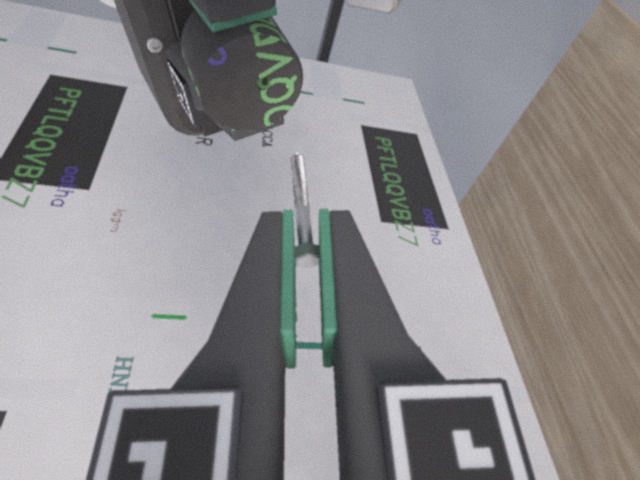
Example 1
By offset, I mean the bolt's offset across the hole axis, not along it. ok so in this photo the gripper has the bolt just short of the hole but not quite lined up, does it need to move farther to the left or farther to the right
farther to the right
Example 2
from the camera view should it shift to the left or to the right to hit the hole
to the right
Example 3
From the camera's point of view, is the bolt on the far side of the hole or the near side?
The far side
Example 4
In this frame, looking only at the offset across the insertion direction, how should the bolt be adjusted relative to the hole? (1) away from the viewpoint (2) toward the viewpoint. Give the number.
2
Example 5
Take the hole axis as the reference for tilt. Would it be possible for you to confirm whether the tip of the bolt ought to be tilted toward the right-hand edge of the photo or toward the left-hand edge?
It ought to be tilted toward the left-hand edge.
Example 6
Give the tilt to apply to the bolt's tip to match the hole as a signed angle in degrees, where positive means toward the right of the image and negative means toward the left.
-16°
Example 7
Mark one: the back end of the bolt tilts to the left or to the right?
left
